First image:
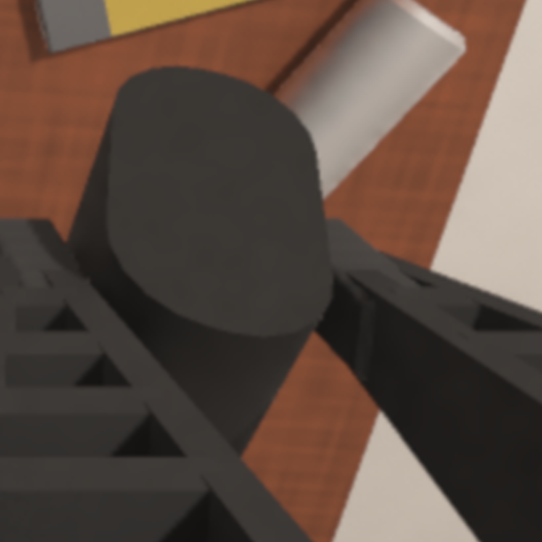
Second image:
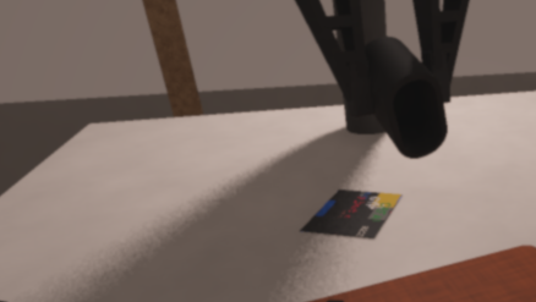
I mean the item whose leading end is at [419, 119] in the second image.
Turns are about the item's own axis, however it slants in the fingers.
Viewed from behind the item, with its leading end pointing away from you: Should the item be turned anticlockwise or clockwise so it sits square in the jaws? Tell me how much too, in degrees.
anticlockwise, 17°
